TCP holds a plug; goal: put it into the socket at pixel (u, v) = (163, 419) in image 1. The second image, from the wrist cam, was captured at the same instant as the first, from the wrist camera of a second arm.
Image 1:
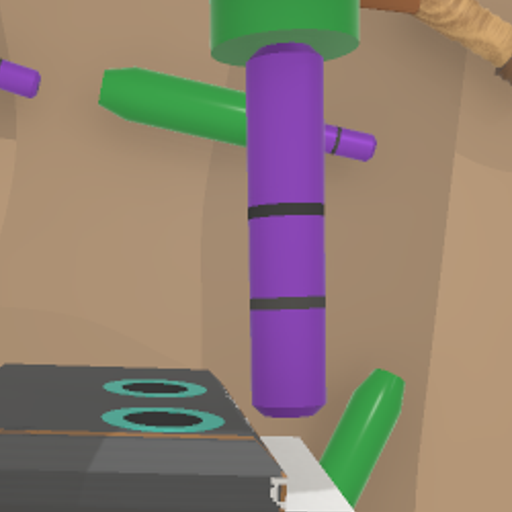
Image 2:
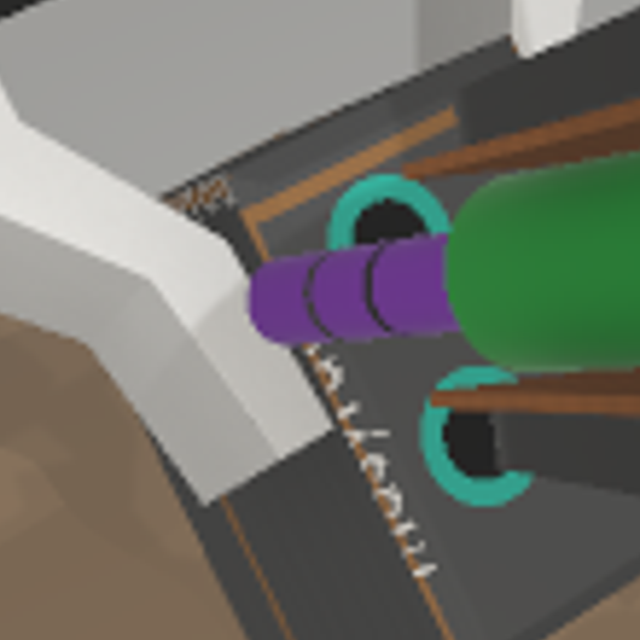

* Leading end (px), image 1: x=288, y=414
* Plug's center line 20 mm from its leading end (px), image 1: x=285, y=175
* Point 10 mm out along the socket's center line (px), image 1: x=167, y=302
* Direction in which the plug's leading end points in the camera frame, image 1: [0.03, 0.99, 0.14]
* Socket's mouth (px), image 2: x=391, y=244
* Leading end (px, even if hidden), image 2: x=278, y=302
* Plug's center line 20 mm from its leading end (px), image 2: x=433, y=284
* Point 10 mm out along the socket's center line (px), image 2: x=456, y=225
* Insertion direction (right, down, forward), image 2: [-0.40, 0.15, 0.90]
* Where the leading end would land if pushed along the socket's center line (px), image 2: x=274, y=303
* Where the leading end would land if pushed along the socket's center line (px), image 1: x=288, y=423
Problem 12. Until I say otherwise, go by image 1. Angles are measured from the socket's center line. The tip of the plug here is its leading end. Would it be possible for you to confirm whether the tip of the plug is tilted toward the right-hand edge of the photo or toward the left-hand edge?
It is tilted toward the right-hand edge.
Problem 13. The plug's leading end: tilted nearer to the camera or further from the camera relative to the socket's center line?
Nearer
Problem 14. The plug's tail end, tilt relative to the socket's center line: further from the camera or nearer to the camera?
Further
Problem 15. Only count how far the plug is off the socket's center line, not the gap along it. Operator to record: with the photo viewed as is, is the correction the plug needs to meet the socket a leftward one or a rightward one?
Leftward
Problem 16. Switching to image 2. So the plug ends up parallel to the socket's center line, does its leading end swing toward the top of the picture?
No
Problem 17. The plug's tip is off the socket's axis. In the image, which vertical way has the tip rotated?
Up
